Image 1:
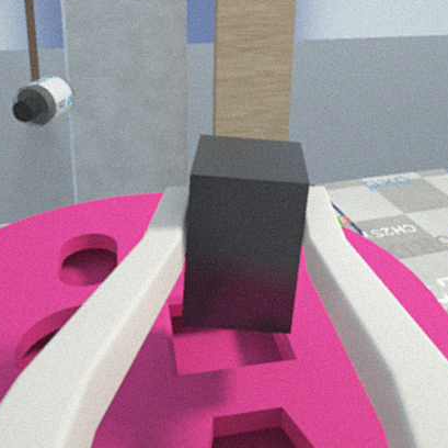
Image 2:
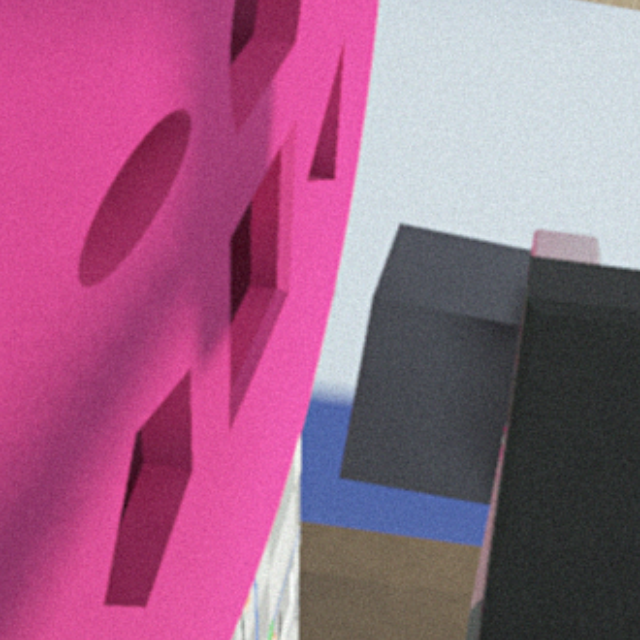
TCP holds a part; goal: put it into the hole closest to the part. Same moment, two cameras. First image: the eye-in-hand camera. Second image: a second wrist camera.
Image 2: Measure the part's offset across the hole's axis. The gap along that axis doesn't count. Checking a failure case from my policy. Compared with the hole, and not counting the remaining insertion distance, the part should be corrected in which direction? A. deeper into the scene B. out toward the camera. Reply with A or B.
A
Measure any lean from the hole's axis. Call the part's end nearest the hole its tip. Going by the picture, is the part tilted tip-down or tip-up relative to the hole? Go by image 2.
tip-up
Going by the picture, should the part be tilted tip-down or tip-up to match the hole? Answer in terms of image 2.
tip-down
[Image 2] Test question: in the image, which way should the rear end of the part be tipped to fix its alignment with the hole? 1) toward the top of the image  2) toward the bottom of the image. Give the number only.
1
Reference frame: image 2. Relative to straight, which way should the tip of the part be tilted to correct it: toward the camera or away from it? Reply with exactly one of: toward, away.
away
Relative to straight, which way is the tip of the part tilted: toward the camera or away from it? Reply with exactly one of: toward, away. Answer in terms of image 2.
toward
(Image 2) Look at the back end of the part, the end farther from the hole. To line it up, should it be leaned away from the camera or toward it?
Toward it
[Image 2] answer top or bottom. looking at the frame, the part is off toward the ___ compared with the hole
bottom
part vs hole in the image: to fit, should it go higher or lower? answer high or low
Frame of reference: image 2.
high
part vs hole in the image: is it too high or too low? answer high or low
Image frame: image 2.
low
